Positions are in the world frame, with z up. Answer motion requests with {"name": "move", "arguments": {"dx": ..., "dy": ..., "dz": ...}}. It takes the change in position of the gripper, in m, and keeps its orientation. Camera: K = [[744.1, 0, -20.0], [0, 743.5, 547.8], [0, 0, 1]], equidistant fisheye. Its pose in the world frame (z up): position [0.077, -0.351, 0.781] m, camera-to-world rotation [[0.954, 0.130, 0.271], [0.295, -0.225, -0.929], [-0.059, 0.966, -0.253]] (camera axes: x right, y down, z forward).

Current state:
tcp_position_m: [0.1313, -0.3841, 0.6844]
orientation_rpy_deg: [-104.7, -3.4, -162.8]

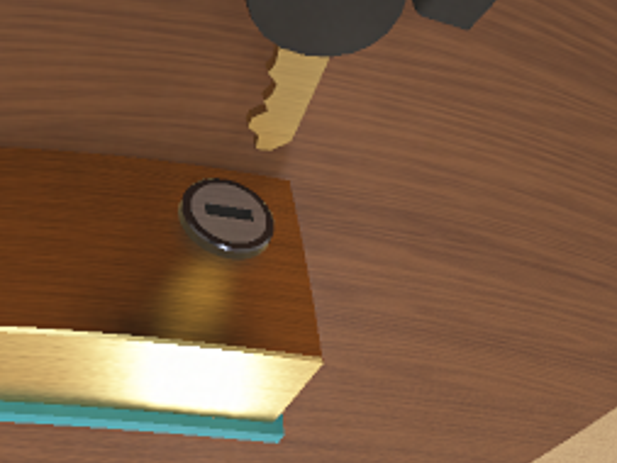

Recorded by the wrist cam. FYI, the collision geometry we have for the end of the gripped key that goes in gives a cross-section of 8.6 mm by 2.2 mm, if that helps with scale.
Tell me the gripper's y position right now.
-0.3841

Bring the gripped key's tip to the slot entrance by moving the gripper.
{"name": "move", "arguments": {"dx": 0.0029, "dy": -0.0156, "dz": 0.0029}}
